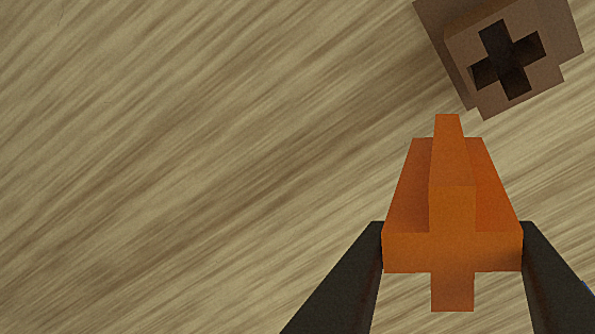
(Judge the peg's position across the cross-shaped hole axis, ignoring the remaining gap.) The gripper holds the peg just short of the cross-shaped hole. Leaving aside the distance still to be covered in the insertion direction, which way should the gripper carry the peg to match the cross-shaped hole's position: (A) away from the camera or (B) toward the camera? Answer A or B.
B
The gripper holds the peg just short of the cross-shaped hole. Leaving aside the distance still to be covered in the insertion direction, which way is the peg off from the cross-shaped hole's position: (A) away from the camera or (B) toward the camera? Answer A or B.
A
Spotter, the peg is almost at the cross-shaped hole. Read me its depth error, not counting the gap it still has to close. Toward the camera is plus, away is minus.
-38.0 mm
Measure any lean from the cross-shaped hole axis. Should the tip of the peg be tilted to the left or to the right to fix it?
The tip should be tilted to the right.
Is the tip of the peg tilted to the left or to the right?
The tip is tilted to the left.
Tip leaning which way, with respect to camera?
Away from the camera.
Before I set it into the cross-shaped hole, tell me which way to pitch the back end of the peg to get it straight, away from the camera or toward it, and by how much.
Away from the camera by 10°
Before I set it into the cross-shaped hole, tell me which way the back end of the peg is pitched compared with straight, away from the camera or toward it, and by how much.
Toward the camera by 10°
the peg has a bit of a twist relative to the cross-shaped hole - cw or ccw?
cw
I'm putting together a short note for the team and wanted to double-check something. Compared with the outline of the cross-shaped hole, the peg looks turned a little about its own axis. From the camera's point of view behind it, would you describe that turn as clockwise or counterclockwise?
Clockwise
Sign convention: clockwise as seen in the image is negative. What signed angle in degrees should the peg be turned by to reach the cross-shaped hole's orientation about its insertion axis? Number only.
27
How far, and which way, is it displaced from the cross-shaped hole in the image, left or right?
41.6 mm left
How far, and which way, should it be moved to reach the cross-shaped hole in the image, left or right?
41.6 mm right
